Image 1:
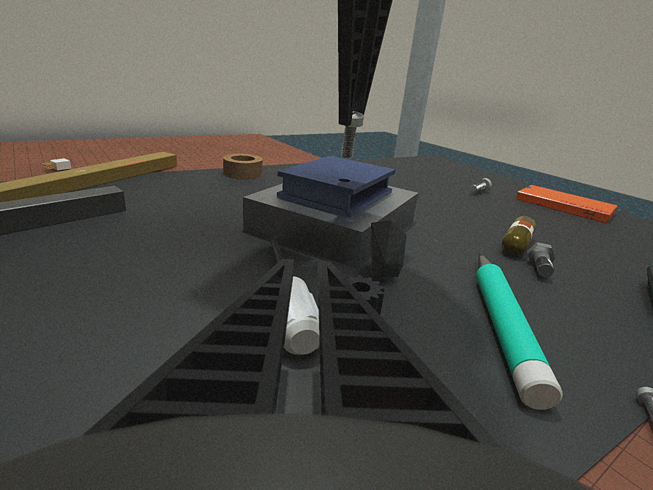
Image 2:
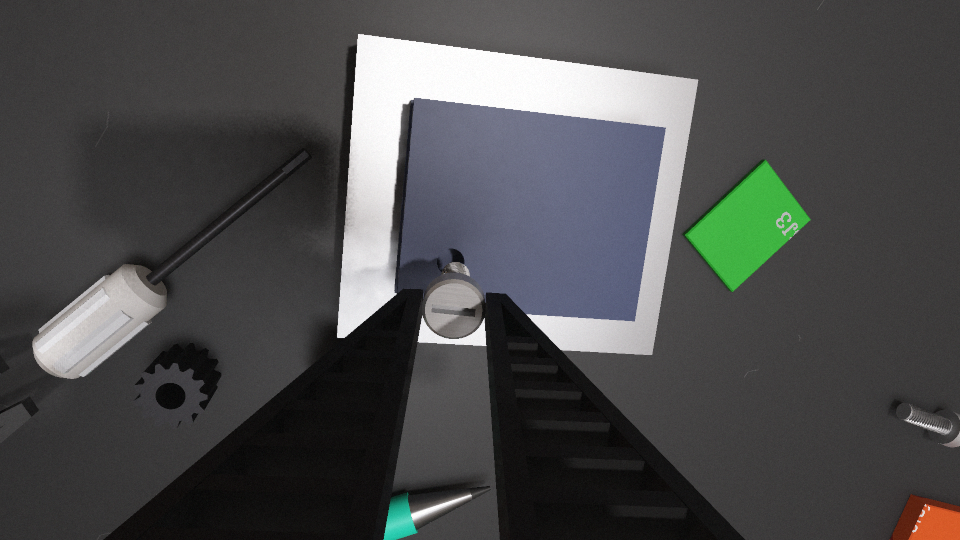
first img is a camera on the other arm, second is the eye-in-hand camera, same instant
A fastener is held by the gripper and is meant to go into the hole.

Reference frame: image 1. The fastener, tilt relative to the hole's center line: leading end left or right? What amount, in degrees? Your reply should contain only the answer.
left, 1.4°
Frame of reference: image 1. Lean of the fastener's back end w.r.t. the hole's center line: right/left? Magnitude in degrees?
right, 1.4°
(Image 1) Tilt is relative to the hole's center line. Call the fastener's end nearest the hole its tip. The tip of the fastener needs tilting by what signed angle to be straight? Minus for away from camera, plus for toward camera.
+8.8°
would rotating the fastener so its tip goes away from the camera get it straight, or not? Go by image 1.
no
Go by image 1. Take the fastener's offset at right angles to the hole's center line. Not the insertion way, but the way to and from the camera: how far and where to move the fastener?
1 mm farther from the camera
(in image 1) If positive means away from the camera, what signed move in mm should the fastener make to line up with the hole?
+1 mm
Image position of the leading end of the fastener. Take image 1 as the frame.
(346, 156)
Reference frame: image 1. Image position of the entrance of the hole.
(344, 180)
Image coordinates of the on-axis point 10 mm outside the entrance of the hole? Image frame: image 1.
(345, 166)
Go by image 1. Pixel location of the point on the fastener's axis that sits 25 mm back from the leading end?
(351, 120)
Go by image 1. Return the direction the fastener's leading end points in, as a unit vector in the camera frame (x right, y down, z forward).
[-0.09, 0.82, 0.56]
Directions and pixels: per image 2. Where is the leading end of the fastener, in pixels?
(455, 274)
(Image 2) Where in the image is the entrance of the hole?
(450, 262)
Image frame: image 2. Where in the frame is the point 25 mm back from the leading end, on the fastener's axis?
(453, 305)
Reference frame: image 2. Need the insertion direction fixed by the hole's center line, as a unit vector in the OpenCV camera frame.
[-0.16, -0.21, 0.97]
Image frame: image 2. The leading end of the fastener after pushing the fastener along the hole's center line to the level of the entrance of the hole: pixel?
(448, 262)
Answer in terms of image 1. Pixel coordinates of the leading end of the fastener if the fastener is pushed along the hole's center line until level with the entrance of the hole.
(344, 180)
